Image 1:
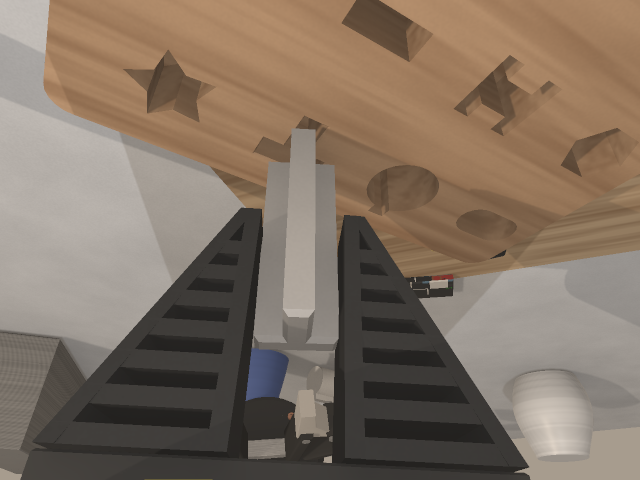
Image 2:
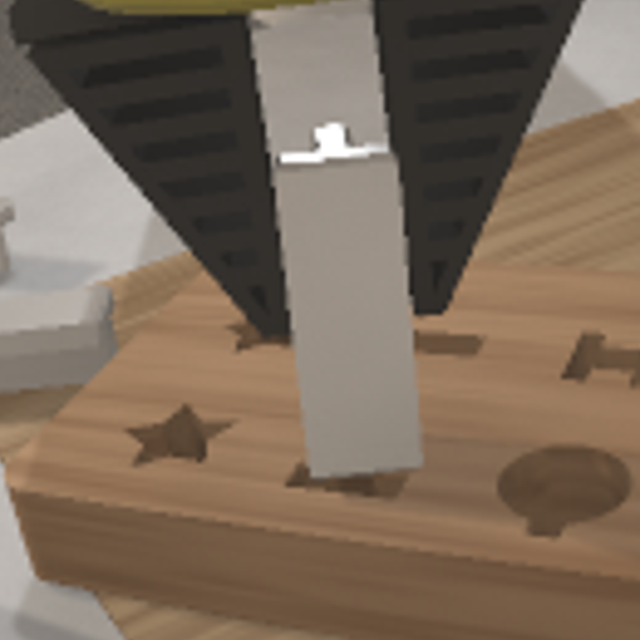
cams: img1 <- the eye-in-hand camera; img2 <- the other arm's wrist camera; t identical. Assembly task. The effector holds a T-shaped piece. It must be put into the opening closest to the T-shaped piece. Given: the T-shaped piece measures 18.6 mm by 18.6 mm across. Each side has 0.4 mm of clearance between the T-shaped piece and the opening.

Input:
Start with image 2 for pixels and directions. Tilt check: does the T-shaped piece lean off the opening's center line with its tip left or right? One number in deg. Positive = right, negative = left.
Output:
-2
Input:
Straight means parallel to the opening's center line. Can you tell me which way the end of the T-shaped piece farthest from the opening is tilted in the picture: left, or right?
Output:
Right
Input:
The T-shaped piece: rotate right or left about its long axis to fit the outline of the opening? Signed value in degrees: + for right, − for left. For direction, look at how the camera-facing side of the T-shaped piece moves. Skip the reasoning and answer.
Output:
-26
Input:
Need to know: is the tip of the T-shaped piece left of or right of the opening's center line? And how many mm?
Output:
0.8 mm right
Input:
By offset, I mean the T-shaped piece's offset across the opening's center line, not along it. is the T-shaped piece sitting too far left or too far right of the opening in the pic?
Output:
too far right
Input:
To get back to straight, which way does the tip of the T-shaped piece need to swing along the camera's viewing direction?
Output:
Away from the camera
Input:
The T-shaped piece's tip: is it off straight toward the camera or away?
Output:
Toward, by 3°.
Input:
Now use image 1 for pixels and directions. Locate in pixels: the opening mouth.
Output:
(299, 145)
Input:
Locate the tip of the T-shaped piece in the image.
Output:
(302, 152)
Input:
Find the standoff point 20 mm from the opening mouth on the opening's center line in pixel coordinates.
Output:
(295, 201)
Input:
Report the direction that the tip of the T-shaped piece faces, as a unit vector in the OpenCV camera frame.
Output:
[0.00, -0.81, 0.59]
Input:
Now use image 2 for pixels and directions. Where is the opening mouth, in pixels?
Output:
(359, 459)
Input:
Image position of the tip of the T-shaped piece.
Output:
(363, 449)
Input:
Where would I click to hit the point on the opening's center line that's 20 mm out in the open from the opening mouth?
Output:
(345, 357)
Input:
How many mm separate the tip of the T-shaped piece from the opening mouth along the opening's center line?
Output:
2.1 mm
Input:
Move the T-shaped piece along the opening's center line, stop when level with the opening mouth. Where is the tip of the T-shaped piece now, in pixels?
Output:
(364, 459)
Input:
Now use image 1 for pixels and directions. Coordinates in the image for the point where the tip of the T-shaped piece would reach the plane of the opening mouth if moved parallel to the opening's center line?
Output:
(302, 146)
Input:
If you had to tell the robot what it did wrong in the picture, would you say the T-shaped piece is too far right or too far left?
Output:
I'd say it's too far right.
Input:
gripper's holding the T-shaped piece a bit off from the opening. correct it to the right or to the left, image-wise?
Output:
to the left
